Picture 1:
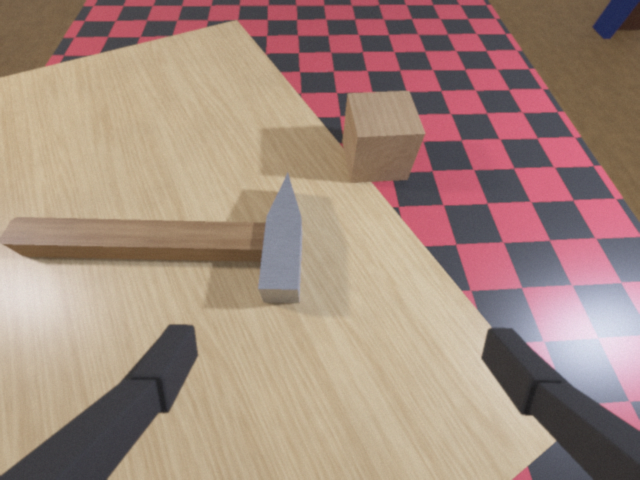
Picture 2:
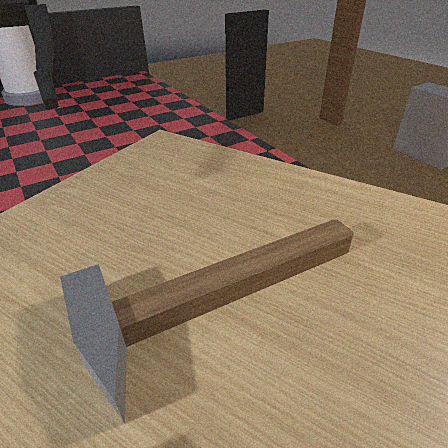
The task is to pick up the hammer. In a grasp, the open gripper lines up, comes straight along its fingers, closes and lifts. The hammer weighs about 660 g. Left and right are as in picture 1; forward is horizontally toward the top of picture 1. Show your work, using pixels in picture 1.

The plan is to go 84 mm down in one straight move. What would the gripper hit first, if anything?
Path of the gripper's tip: (341, 342) to (329, 376)
Height above the table: 137 mm to 53 mm
Nothing is in the way.
Answer: Nothing
